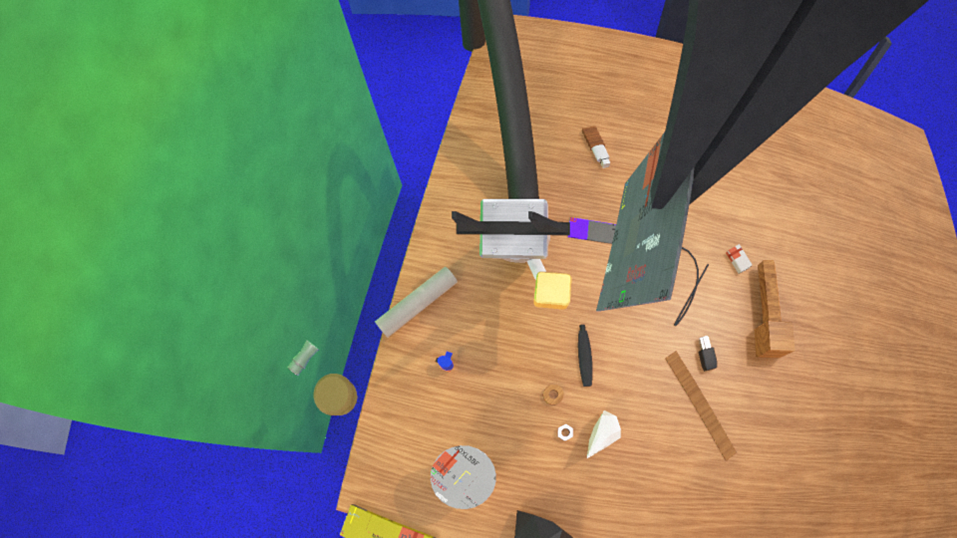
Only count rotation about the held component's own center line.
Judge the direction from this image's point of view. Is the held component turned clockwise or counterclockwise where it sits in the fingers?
Clockwise
